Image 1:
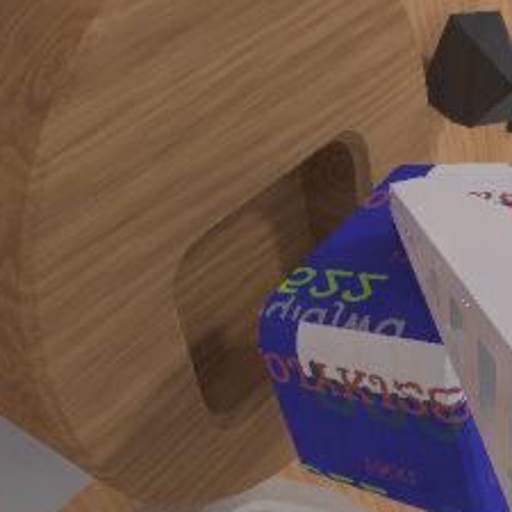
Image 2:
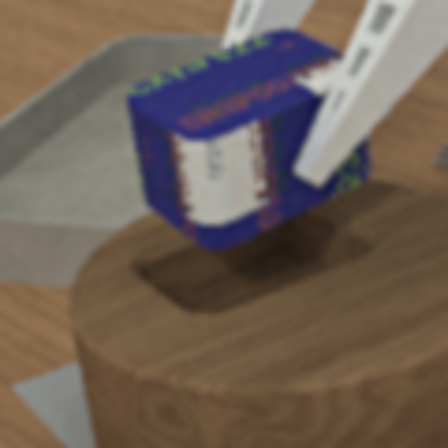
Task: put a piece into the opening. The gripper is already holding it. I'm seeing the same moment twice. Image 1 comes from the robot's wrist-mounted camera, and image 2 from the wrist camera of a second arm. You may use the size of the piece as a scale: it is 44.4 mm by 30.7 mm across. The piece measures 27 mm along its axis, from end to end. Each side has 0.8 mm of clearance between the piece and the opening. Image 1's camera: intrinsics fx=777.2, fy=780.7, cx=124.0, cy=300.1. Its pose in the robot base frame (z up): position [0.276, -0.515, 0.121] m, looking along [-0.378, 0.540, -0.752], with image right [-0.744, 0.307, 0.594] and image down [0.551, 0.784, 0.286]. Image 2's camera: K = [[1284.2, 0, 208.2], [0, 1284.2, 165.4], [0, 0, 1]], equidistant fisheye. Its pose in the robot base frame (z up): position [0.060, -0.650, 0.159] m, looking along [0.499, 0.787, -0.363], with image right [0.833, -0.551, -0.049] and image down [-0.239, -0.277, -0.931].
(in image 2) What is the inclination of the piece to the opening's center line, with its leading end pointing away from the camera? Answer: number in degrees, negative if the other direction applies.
8

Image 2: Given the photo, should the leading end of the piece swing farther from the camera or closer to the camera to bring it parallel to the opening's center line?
Closer

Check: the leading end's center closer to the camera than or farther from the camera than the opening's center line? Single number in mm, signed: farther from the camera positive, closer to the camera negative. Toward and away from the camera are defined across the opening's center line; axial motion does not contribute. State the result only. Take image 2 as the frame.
2

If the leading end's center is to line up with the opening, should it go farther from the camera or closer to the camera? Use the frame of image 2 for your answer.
Closer

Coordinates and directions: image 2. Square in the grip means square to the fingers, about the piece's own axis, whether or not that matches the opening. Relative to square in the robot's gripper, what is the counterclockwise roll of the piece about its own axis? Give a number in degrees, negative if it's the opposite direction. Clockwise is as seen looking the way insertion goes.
4
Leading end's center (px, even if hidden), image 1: (356, 313)
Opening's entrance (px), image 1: (290, 279)
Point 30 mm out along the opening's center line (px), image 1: (464, 328)
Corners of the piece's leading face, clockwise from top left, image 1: (404, 159), (437, 309), (306, 477), (248, 319)
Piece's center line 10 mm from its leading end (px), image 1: (419, 322)
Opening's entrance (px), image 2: (254, 252)
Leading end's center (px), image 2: (257, 188)
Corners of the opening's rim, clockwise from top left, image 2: (129, 260), (298, 197), (382, 243), (203, 316)
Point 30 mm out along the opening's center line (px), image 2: (240, 126)
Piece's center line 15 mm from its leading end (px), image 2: (250, 128)
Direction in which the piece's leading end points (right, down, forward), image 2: [0.12, 0.85, 0.51]
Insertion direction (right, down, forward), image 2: [0.11, 0.91, 0.40]
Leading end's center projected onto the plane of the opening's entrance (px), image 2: (264, 247)
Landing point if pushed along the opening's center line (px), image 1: (280, 290)
